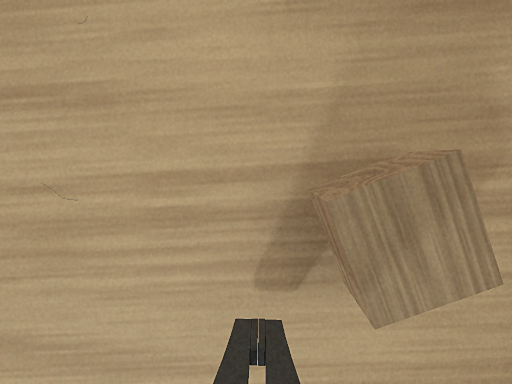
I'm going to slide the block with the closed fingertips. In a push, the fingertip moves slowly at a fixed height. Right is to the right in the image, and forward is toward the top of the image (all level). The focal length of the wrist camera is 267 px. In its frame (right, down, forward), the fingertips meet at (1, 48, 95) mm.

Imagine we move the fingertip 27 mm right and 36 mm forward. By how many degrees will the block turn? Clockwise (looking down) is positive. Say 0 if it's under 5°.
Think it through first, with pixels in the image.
The push goes from (258, 325) to (339, 227).
In the image, it goes mostly up.
The center of mass is at (390, 229). Projected to the push's height, it's at (383, 225).
The push's line passes left of the center of mass.
Pushing up, left of the center of mass, turns it clockwise.
Answer: 18

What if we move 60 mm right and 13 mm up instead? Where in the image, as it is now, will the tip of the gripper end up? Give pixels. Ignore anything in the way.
(455, 354)
